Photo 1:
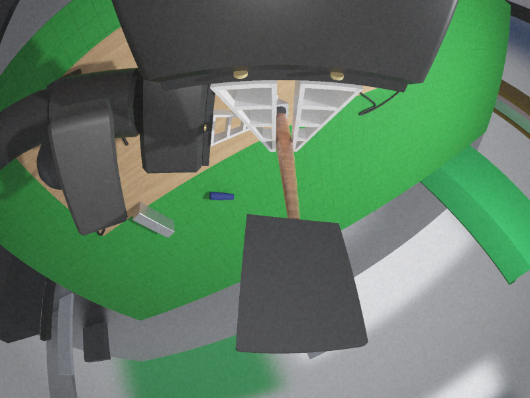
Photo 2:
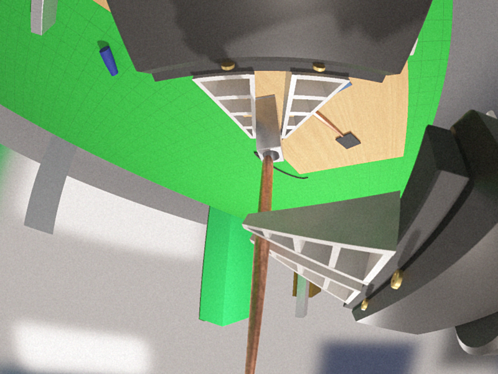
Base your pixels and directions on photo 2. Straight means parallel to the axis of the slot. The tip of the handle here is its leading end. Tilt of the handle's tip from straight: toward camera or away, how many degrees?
Away, 22°

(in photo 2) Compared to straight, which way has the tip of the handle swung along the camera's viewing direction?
Away from the camera

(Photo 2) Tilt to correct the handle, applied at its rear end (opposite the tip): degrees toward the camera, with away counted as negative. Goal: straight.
-22°

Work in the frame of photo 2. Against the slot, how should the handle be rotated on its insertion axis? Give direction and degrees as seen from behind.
Anticlockwise 9°

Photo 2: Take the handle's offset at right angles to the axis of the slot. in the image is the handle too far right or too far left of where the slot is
too far left

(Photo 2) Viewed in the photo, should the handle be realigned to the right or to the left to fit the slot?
Right

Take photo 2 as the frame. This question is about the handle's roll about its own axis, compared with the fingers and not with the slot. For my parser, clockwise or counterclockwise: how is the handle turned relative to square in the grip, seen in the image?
clockwise

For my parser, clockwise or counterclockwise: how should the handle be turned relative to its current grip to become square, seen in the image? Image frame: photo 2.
counterclockwise

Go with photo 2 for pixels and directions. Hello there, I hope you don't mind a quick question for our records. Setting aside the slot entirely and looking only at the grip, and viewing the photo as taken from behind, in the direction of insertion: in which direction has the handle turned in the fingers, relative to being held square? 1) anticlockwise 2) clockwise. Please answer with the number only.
2

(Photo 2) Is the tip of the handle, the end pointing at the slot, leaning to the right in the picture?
Yes
